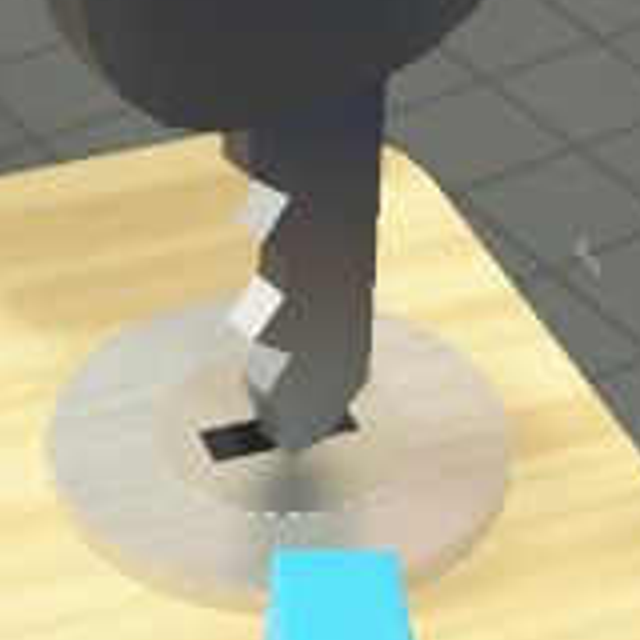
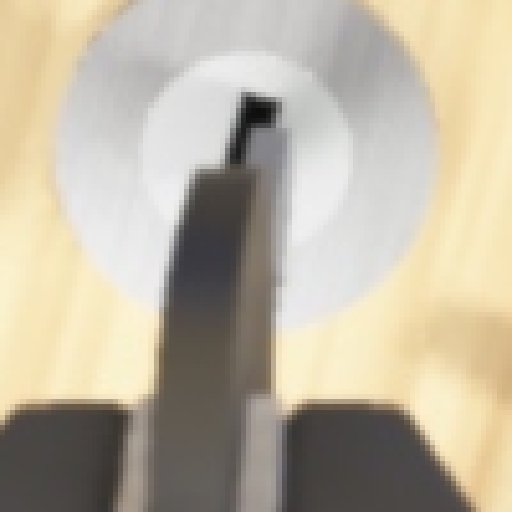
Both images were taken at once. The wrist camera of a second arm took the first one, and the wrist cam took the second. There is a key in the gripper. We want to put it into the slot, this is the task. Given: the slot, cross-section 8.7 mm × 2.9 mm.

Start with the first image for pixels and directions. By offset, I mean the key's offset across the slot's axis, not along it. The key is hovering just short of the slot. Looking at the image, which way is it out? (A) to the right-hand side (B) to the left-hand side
A

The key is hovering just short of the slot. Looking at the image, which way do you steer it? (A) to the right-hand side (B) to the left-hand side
B

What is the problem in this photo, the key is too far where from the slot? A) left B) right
B

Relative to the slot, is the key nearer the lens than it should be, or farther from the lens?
Nearer

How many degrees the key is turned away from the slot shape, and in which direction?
15° counterclockwise

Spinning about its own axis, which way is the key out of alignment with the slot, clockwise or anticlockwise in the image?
It's out anticlockwise.

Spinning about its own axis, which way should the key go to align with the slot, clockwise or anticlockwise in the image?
It should go clockwise.
